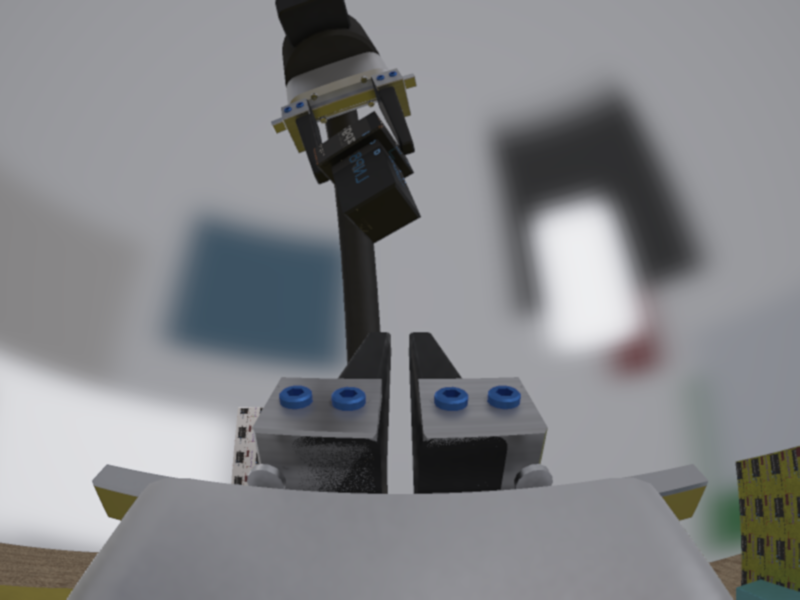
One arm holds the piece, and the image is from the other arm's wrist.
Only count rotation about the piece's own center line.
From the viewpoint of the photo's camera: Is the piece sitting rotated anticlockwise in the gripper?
yes
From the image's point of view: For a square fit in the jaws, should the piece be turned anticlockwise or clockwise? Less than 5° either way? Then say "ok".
clockwise
